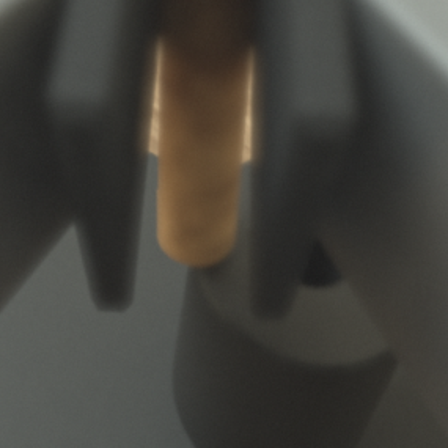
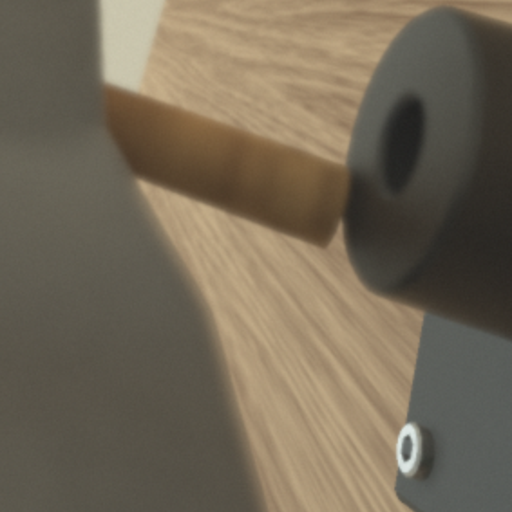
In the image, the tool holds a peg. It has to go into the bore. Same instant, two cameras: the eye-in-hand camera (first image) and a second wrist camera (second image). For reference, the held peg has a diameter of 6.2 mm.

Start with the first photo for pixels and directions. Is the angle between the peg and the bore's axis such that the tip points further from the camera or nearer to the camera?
Nearer
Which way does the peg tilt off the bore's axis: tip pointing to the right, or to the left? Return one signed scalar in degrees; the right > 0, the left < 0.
+5
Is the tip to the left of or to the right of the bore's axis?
Left
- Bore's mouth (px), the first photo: (311, 246)
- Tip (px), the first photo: (196, 231)
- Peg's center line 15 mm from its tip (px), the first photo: (203, 89)
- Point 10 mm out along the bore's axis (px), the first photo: (336, 167)
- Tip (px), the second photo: (333, 206)
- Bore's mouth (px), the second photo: (399, 144)
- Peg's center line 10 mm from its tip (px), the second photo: (197, 157)
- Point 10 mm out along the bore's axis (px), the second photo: (245, 96)
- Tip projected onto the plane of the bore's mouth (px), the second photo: (340, 209)
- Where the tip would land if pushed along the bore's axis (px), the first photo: (195, 235)
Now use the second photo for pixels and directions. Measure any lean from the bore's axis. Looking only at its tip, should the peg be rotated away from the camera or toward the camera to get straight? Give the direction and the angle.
Away from the camera, 6°
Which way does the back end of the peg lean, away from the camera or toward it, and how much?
Away from the camera, 6 degrees.
